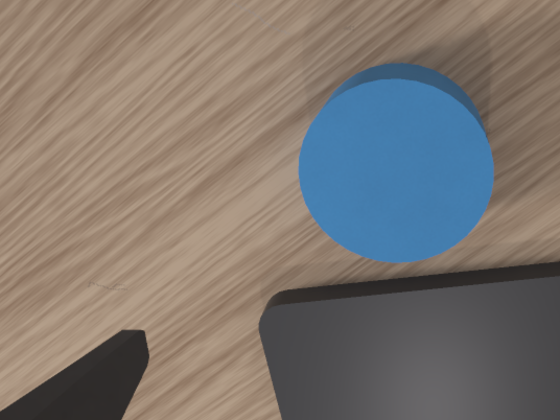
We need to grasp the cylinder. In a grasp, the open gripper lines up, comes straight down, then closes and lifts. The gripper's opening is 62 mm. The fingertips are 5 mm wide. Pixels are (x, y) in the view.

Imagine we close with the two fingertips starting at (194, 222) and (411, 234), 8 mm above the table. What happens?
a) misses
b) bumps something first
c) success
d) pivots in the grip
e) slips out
b
